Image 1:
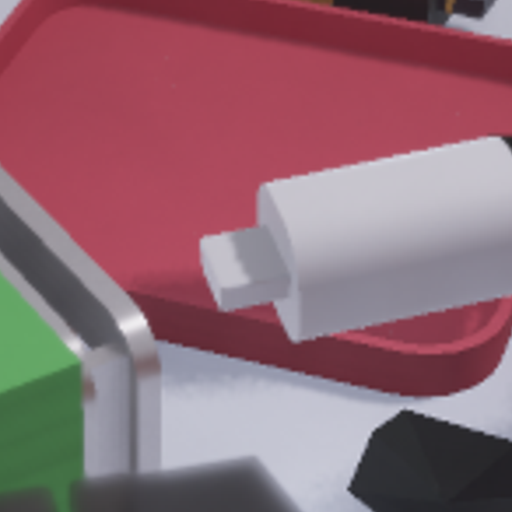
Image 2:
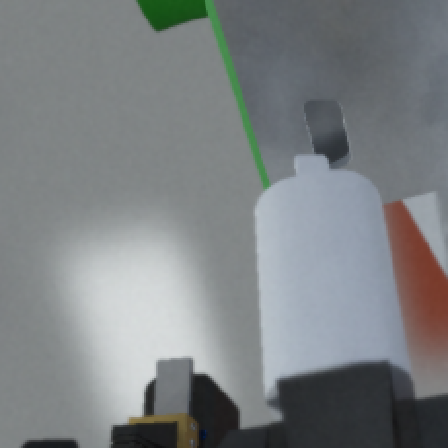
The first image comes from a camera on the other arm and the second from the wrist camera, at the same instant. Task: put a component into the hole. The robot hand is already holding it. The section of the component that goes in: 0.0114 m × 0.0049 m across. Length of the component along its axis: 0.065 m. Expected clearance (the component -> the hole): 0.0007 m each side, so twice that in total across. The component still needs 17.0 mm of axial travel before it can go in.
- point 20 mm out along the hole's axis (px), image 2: [341, 185]

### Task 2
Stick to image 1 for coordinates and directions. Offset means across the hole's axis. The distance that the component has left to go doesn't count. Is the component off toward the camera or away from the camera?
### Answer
toward the camera

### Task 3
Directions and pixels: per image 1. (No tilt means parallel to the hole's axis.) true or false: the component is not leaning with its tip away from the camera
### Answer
false

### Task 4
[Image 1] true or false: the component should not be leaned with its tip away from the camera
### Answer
true
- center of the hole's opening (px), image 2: [328, 136]
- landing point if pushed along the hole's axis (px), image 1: [97, 320]
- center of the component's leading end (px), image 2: [316, 180]
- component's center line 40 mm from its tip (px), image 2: [342, 398]
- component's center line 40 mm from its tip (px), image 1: [504, 215]
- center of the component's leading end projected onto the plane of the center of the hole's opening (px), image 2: [308, 139]
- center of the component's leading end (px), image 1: [211, 277]
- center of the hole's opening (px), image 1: [99, 344]
